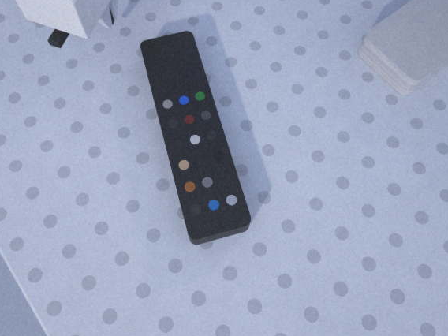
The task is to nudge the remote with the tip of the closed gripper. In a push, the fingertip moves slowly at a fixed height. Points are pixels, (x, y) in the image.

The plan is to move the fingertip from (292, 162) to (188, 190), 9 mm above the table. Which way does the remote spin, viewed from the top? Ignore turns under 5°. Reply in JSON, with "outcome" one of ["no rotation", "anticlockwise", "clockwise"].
{"outcome": "clockwise"}
